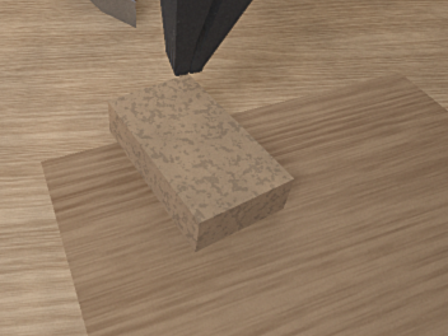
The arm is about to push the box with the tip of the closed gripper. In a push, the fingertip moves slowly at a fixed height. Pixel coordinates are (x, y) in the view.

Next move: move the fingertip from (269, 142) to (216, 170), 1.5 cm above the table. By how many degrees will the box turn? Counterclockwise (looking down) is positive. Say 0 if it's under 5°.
-29
